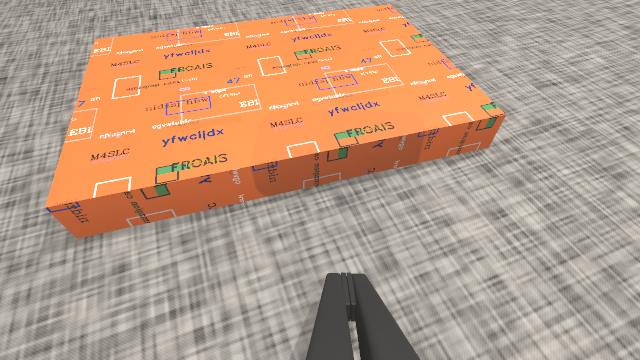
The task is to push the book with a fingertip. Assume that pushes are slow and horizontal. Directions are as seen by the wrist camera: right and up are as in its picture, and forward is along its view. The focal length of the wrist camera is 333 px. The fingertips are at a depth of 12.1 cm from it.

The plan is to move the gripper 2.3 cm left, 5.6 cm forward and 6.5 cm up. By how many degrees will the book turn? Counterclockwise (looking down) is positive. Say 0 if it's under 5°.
0

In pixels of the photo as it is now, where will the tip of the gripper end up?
[293, 126]

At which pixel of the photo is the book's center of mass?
[277, 89]

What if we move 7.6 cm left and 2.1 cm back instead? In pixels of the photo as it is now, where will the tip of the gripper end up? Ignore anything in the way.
[100, 301]

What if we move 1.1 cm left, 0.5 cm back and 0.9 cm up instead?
[316, 257]
